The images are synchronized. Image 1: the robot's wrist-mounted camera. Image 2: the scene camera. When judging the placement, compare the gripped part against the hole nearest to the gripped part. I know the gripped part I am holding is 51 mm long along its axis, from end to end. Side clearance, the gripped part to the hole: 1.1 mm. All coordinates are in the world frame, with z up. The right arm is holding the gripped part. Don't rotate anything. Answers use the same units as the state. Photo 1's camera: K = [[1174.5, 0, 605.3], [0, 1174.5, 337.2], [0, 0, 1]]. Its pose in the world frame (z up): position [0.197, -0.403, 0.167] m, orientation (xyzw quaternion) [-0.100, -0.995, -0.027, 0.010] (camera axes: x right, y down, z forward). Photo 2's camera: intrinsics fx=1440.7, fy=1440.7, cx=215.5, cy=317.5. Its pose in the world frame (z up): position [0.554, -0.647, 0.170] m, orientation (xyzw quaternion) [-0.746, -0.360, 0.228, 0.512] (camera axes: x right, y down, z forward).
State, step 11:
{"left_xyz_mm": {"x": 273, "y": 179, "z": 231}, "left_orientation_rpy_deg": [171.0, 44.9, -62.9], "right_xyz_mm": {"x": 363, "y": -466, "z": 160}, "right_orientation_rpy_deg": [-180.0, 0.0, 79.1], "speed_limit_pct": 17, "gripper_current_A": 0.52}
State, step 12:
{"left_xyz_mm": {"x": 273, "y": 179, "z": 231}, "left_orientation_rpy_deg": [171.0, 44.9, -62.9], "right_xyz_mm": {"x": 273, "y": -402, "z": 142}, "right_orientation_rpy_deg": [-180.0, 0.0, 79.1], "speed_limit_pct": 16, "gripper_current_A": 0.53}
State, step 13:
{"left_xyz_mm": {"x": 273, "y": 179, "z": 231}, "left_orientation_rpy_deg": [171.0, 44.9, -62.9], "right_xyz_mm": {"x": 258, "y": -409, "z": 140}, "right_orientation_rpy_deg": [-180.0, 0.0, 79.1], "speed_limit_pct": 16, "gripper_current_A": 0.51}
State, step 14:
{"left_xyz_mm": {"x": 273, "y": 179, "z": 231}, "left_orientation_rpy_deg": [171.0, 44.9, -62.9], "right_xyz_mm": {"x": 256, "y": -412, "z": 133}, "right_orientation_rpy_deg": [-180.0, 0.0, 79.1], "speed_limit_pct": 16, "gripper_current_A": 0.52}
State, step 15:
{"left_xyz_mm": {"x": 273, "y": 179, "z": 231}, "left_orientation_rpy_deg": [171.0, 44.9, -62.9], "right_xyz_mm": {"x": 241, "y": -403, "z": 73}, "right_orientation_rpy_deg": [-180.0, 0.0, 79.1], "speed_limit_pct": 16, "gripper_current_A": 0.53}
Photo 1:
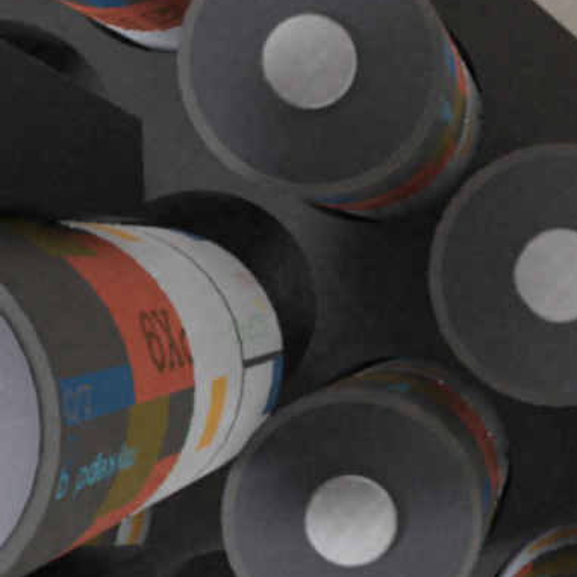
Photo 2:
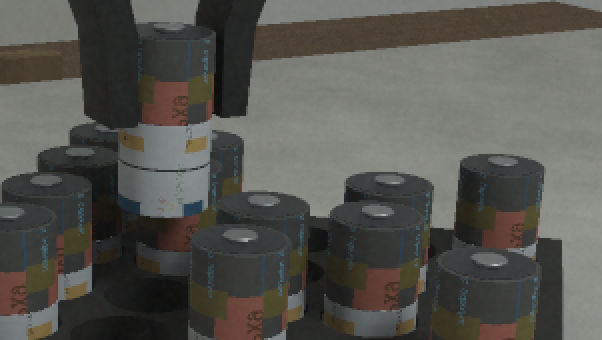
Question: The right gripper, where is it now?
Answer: {"x": 241, "y": -403, "z": 73}
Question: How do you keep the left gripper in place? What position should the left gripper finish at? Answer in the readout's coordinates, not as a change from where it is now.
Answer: {"x": 273, "y": 179, "z": 231}
